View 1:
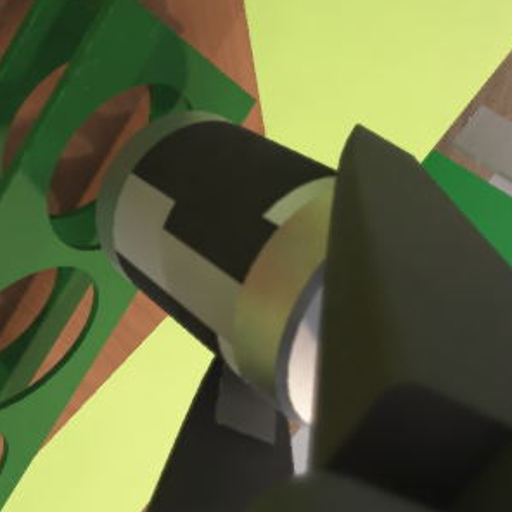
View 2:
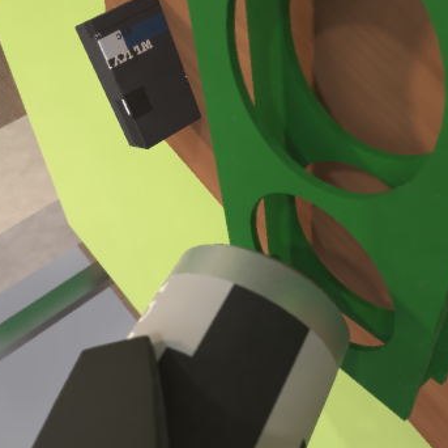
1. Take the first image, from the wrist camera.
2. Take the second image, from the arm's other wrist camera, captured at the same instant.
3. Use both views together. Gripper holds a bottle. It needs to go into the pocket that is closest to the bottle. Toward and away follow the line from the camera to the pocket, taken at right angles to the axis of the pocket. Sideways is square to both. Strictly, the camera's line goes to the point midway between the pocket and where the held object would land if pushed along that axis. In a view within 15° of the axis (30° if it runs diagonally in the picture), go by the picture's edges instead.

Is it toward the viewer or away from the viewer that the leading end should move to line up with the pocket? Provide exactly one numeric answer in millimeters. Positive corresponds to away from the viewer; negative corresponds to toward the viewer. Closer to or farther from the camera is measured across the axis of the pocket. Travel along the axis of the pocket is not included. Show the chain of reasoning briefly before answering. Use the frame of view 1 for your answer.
View 1: leading end at (181, 201), pocket at (128, 171)
View 2: leading end at (261, 301), pocket at (313, 274)
Let g be the gap along the axis, d the offset away from view 1's camera, and s the offset downward in view 1
s ≈ -2.1 mm
In view 1 it looks 17.7 mm out along the axis: 0.82 g + 0.57 d = 17.7
In view 2 it looks -3.6 mm across the axis (down is positive): -0.94 d - 0.35 s = -3.6
Solving: g = 18.4 mm, d = 4.6 mm
=> -4.6
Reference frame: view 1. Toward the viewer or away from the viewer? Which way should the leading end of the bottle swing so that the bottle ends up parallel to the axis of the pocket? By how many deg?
22° toward
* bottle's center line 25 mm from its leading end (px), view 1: (227, 231)
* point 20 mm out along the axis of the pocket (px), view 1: (175, 205)
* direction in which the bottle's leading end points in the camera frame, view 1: [-0.68, -0.42, 0.60]
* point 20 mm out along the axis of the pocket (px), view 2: (267, 311)
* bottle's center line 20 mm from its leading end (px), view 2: (232, 354)
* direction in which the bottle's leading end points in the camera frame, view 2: [0.49, -0.76, 0.43]
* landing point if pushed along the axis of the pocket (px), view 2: (302, 269)
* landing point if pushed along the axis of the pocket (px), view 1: (139, 171)
